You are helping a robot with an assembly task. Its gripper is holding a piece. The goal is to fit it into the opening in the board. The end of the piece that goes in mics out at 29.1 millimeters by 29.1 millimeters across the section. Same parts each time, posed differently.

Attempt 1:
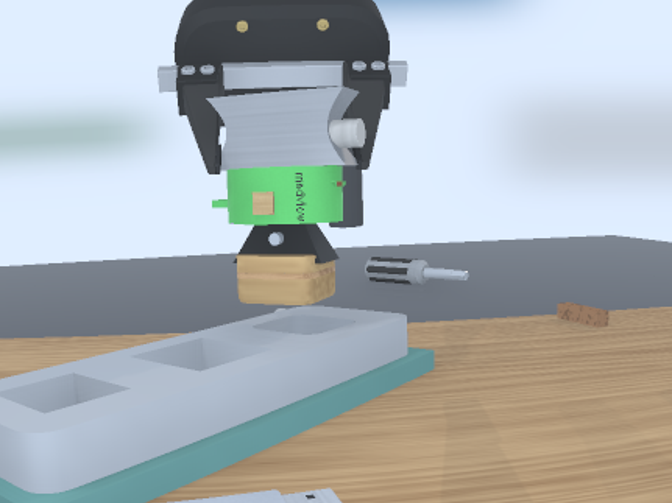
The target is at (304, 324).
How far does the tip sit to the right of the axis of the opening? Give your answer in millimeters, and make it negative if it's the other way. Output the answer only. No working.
-5.7

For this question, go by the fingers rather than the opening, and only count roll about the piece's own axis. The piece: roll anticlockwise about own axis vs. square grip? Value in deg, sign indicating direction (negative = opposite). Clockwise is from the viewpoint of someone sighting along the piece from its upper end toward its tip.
-25.6

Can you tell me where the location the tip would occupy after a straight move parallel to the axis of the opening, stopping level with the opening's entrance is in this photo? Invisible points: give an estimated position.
(289, 326)

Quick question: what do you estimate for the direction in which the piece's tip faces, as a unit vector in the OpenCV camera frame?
[0.02, 0.99, 0.12]

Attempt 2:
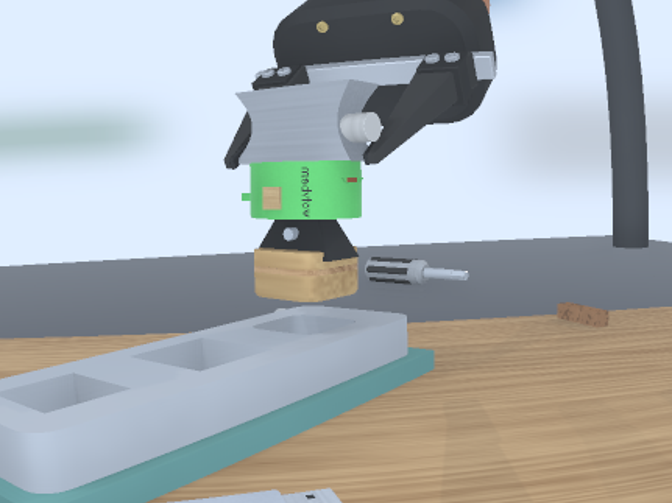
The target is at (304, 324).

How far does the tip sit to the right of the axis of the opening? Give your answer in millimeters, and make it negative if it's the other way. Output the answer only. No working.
1.1

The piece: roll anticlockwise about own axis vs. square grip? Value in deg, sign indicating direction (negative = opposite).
-11.6

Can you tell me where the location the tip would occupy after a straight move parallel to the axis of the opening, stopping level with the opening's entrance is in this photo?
(307, 327)

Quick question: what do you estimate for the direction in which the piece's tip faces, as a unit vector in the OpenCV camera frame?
[0.01, 0.99, 0.13]

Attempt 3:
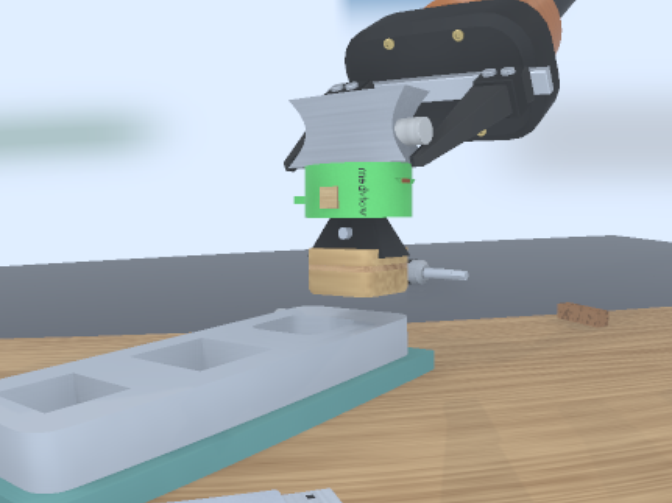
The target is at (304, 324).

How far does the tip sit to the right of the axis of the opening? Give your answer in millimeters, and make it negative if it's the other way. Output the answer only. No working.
20.2

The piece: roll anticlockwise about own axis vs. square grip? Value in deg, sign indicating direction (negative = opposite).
-2.2

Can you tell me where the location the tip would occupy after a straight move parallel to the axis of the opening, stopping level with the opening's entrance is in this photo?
(359, 320)

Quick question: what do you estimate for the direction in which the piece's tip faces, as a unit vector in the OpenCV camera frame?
[0.01, 1.00, 0.07]

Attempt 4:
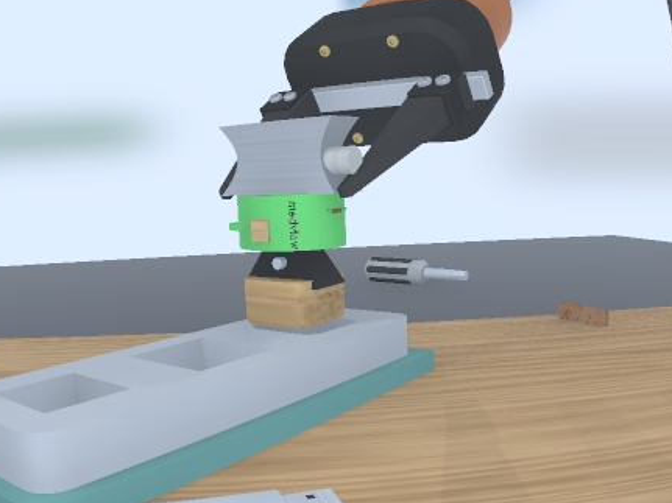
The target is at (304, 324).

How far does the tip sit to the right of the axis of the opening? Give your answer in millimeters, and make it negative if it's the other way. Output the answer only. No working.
-2.9

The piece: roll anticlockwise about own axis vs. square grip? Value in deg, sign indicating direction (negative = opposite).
0.0

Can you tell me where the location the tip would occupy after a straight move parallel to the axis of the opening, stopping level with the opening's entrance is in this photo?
(296, 321)

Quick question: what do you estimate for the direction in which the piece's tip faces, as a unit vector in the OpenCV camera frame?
[0.04, 0.99, 0.14]

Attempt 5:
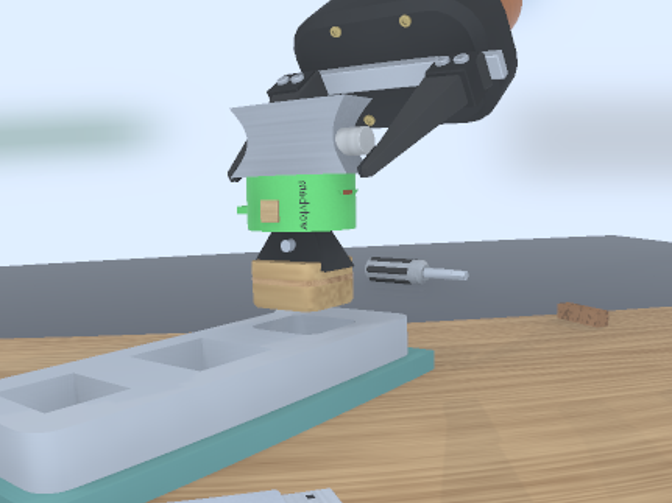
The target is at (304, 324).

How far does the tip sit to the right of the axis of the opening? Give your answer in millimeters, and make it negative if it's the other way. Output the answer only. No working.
0.0

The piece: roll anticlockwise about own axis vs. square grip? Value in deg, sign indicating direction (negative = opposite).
0.0

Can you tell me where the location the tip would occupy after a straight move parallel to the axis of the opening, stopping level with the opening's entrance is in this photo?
(304, 324)

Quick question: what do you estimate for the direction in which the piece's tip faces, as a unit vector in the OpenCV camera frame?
[0.02, 0.99, 0.12]

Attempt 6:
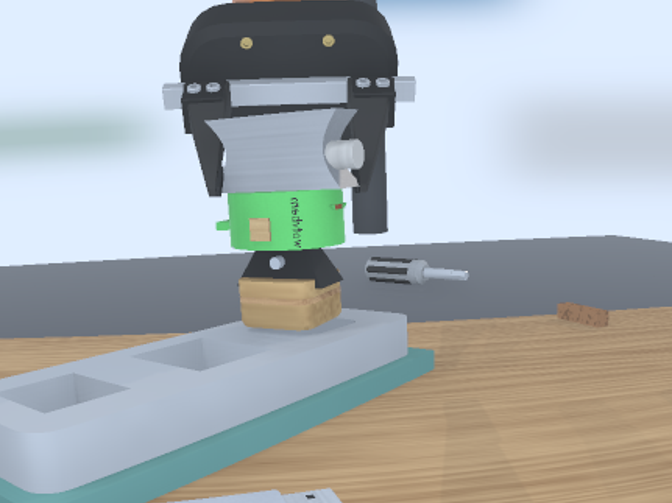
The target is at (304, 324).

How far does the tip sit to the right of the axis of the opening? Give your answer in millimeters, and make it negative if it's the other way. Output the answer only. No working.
-4.2

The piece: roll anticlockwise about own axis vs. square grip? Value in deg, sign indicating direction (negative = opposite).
-28.9

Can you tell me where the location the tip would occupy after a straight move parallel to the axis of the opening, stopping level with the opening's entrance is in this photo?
(293, 327)

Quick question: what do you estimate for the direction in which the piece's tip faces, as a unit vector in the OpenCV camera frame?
[0.05, 0.99, 0.16]

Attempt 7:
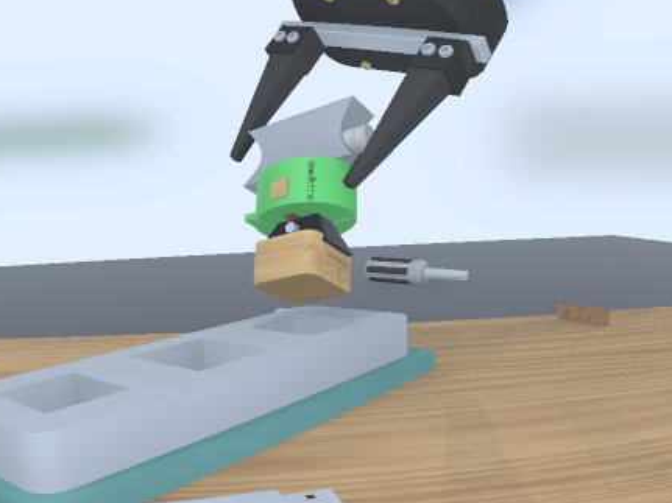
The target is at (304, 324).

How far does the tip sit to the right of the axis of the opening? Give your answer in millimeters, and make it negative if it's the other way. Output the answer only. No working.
-0.5

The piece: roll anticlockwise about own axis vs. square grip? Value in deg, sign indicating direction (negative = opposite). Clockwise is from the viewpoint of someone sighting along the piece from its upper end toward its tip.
-3.7

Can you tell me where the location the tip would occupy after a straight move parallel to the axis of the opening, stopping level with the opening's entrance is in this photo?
(303, 320)

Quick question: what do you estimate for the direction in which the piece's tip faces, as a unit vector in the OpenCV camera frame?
[-0.02, 0.93, -0.36]

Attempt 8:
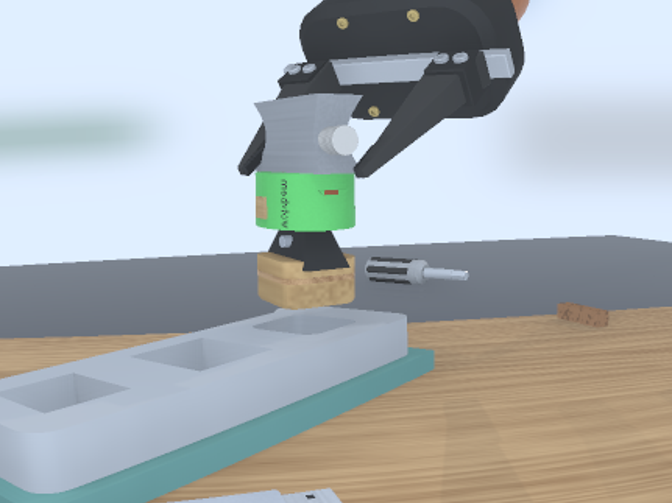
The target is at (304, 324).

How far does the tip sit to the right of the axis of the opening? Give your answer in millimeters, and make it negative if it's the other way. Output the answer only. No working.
0.8

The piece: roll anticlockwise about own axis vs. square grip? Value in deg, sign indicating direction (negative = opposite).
-25.0

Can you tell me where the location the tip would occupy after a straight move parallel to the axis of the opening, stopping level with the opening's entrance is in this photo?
(306, 322)

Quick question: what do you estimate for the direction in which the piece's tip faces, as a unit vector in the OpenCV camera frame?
[0.00, 0.99, 0.17]
